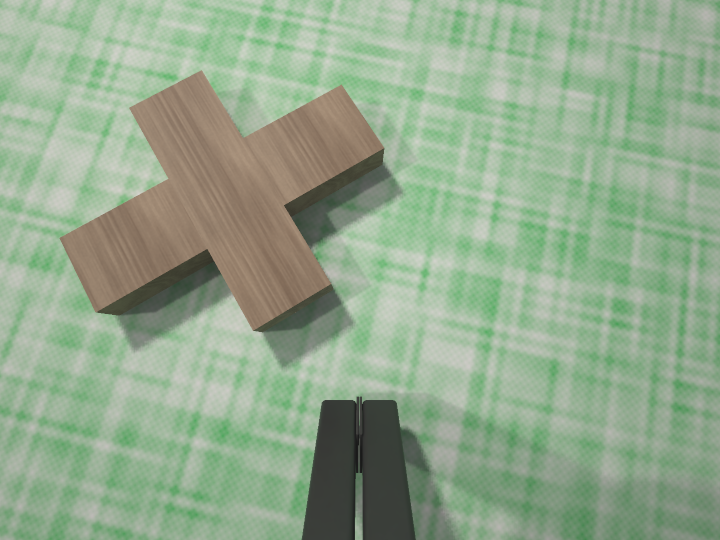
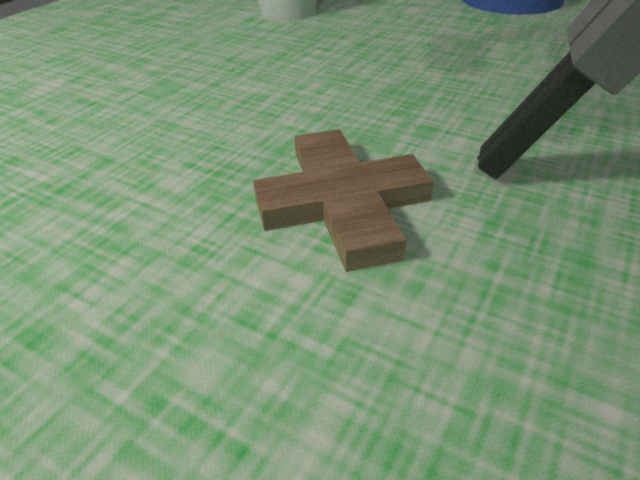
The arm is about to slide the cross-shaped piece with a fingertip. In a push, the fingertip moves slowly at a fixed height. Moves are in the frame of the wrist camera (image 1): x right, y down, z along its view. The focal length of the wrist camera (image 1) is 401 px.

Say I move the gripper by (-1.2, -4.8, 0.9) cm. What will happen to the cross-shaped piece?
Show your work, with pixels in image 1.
The push goes from (359, 414) to (318, 243).
In image 1, it goes mostly up.
The center of mass is at (231, 198).
The push's line passes right of the center of mass.
Pushing up, right of the center of mass, turns it counterclockwise.
Answer: It slides, and turns counterclockwise by about 15° (seen from above).
